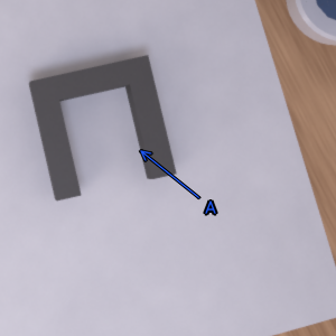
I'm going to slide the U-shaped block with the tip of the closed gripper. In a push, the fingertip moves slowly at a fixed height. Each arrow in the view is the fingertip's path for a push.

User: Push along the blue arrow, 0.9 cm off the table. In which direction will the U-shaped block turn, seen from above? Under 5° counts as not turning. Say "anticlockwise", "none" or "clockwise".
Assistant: none
